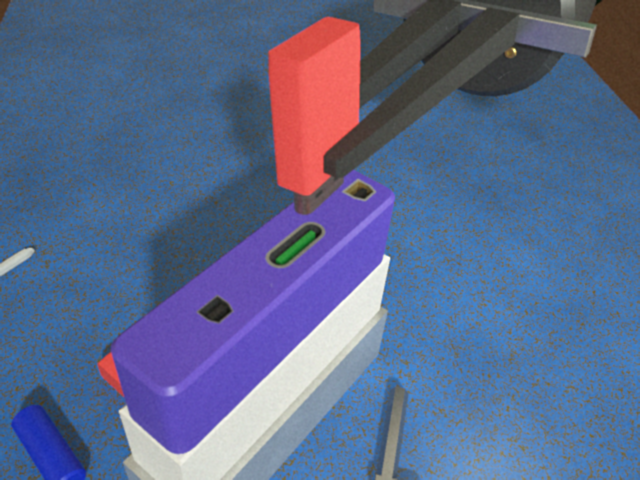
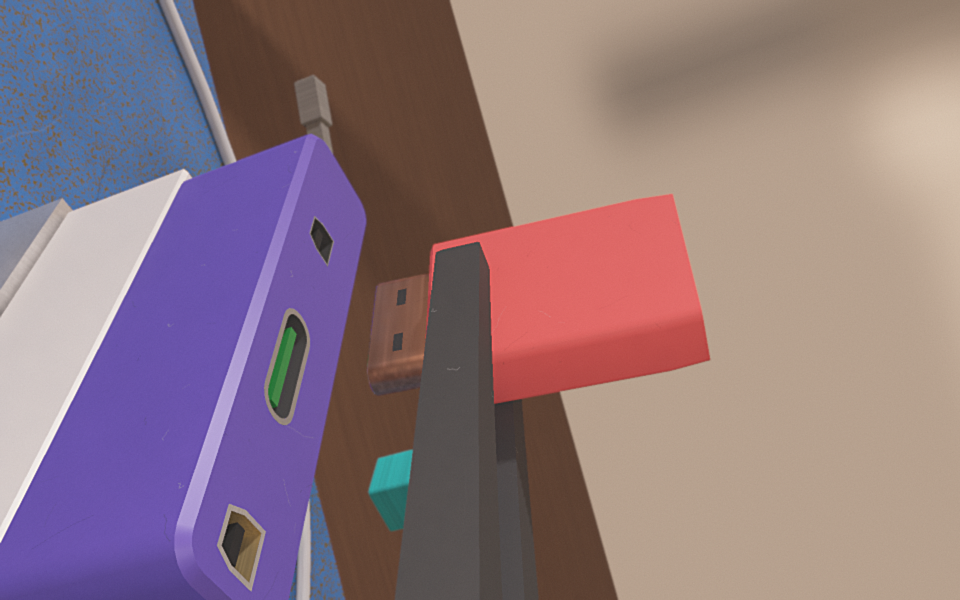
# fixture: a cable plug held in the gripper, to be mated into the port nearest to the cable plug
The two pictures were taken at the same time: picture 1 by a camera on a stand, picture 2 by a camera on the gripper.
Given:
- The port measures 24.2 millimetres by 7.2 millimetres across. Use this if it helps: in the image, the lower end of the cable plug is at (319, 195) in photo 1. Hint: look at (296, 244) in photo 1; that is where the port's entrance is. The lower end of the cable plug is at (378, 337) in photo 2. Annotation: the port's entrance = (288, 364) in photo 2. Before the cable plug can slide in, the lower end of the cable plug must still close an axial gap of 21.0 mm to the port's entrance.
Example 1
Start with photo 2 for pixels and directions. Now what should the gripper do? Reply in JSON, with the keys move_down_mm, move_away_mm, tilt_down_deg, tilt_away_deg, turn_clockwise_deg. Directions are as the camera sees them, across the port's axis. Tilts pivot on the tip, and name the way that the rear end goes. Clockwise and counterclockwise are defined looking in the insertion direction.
{"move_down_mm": -0.1, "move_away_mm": 7.0, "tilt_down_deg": -5, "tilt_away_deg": -4, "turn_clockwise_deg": 4}
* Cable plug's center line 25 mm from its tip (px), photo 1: (317, 127)
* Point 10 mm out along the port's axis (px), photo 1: (297, 222)
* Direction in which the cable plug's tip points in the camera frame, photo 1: [0.02, 0.76, 0.65]
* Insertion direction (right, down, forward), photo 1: [-0.06, 0.72, 0.69]
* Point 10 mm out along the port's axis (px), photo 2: (336, 349)
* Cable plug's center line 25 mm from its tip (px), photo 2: (521, 308)
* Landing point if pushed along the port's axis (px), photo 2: (270, 370)
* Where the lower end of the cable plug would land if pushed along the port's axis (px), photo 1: (316, 241)

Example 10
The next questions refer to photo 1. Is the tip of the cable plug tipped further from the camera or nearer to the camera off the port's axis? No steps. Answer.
Nearer

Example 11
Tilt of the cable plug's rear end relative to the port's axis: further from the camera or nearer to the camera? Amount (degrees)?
Further, 4°

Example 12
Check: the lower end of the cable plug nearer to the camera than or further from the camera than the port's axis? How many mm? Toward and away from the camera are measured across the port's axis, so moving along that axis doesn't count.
Further, 2.0 mm
